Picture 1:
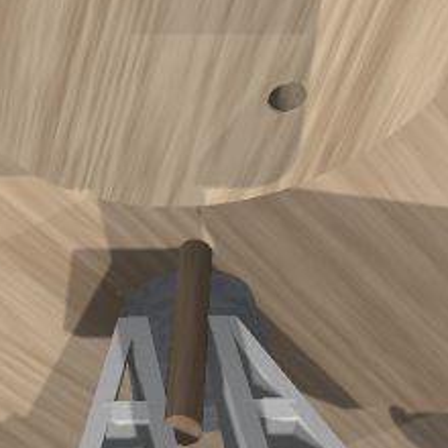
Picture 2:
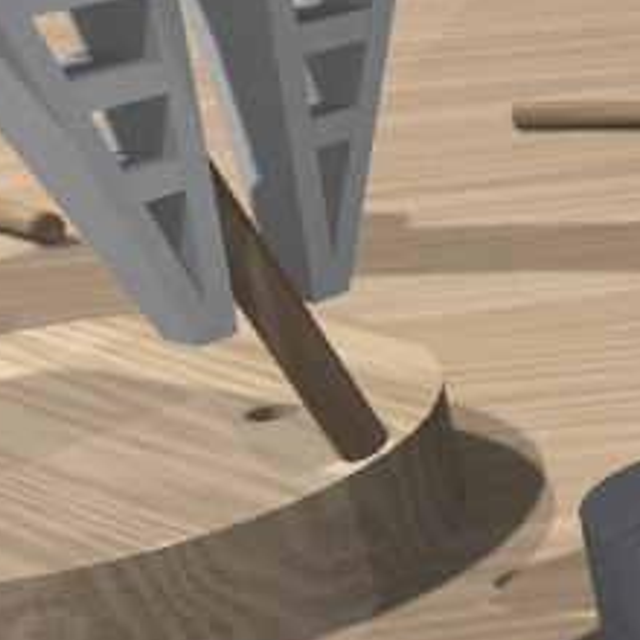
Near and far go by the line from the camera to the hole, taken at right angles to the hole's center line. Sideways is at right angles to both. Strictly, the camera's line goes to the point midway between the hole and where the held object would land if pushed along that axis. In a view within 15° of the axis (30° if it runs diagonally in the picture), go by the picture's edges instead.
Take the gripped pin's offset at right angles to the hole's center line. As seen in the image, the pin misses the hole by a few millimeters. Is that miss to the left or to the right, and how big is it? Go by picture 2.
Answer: To the right, 7.1 mm
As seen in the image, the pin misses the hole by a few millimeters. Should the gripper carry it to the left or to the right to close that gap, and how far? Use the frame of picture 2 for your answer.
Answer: To the left, 7.1 mm
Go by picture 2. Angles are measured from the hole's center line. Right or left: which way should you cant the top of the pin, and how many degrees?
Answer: Right, 18.1 degrees
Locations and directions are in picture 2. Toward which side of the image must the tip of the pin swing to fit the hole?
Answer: Left
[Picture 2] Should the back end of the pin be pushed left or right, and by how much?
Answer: Right, 18.1°
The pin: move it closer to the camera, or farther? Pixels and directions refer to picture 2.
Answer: Farther
